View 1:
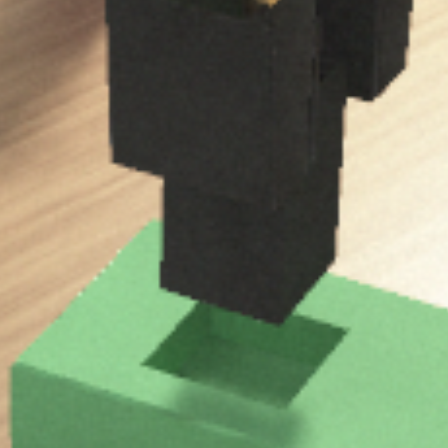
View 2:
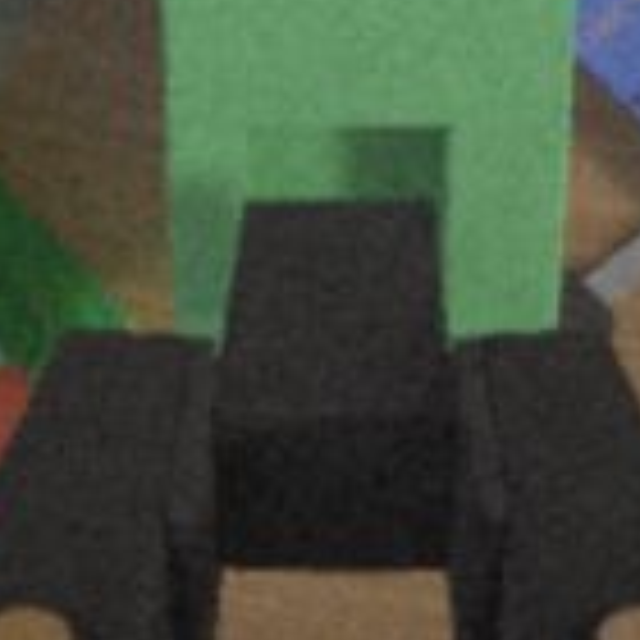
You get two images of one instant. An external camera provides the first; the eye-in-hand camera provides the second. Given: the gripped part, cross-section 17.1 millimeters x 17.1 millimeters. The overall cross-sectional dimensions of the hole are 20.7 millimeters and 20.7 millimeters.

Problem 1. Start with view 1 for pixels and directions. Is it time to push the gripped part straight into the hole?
Yes. It's lined up and straight, so guide it straight in.

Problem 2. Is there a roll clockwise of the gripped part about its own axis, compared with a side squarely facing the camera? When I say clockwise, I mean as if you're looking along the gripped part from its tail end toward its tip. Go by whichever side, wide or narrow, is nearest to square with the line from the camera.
yes

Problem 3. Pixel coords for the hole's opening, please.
(246, 347)

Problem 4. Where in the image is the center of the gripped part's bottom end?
(248, 276)

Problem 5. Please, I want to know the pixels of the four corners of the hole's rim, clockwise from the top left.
(211, 287), (349, 330), (284, 410), (141, 365)

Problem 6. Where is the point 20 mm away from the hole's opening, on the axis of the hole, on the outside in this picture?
(252, 221)

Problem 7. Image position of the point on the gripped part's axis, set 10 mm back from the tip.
(251, 213)

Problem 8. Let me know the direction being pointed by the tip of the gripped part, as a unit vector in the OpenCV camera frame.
[-0.12, 0.78, 0.61]

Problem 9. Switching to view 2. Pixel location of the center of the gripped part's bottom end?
(339, 274)

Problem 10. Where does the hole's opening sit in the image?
(346, 215)

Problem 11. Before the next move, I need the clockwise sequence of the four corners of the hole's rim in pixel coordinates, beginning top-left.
(241, 124), (451, 124), (446, 297), (245, 297)

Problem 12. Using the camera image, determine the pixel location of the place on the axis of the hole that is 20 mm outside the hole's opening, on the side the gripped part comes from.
(346, 319)

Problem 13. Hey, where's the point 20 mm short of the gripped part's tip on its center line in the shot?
(336, 398)

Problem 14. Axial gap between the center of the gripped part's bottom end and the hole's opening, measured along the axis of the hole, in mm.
11.8 mm

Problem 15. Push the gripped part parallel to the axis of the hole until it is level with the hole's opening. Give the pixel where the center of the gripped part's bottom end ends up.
(339, 216)

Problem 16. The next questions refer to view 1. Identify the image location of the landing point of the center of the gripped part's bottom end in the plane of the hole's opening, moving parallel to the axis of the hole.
(245, 350)
